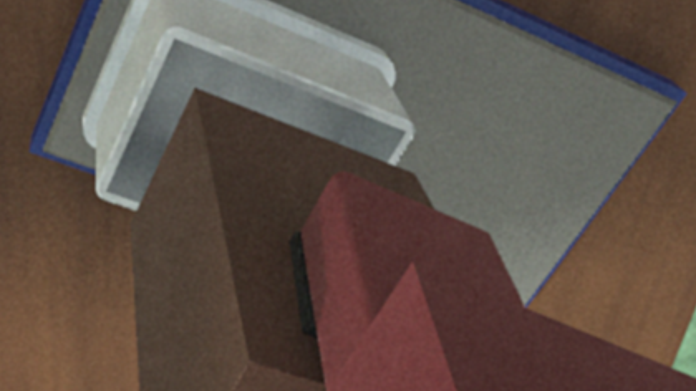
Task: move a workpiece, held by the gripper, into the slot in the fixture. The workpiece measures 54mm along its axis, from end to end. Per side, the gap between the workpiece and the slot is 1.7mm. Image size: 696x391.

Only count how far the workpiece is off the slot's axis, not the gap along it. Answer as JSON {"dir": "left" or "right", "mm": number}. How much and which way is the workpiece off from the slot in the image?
{"dir": "right", "mm": 0.8}
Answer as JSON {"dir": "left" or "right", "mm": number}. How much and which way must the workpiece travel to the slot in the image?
{"dir": "left", "mm": 0.8}
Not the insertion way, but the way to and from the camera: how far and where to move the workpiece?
0.7 mm closer to the camera
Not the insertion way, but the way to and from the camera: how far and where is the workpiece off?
0.7 mm too far from the camera
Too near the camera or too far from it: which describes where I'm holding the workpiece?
Too far from it.
